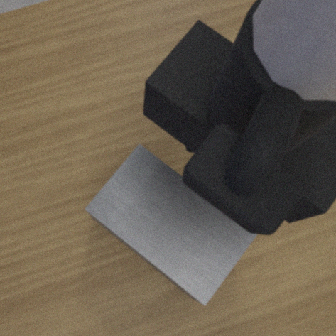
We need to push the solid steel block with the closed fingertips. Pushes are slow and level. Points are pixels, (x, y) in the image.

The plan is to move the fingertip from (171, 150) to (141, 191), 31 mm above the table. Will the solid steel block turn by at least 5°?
Yes
